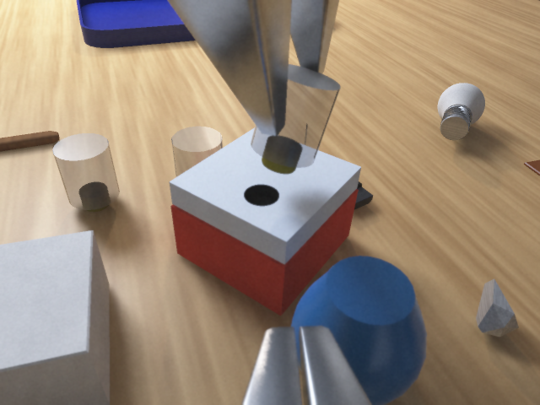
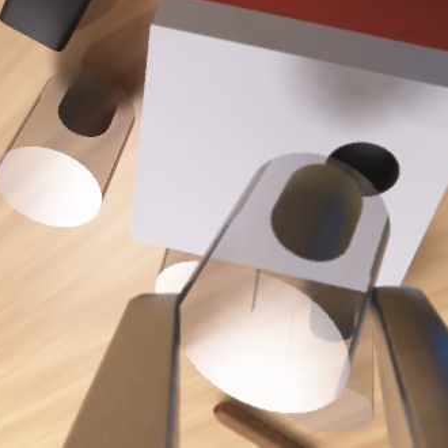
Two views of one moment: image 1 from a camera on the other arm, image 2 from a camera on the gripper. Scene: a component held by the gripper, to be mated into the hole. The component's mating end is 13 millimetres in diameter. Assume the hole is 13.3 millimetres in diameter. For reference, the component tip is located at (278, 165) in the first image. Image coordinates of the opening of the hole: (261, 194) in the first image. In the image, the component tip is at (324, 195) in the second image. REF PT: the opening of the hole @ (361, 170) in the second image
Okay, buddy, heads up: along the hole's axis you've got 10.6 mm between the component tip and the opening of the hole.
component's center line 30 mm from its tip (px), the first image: (303, 86)
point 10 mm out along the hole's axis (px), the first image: (262, 172)
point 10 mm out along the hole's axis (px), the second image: (361, 211)
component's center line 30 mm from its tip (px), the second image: (266, 324)
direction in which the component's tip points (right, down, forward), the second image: [0.36, -0.43, 0.83]
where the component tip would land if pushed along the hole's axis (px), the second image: (327, 153)
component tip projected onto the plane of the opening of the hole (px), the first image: (276, 188)

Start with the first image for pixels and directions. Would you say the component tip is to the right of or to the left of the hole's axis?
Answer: right

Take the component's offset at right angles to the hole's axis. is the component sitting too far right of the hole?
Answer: yes

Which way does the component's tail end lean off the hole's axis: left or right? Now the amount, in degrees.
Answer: right, 13°

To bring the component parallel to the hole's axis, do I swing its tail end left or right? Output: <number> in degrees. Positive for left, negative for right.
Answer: 13

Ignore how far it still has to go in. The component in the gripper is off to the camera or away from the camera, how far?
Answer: Away from the camera, 4.3 mm.

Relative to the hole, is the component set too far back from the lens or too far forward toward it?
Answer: Too far back from the lens, 4.3 mm.

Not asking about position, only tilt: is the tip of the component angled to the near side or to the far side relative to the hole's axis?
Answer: near side

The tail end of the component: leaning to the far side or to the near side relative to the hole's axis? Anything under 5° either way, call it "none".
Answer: far side

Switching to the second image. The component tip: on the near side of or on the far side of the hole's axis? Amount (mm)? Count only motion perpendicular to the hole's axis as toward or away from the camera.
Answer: near side, 3.7 mm

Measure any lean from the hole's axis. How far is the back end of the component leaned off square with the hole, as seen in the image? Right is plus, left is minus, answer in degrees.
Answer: -12°
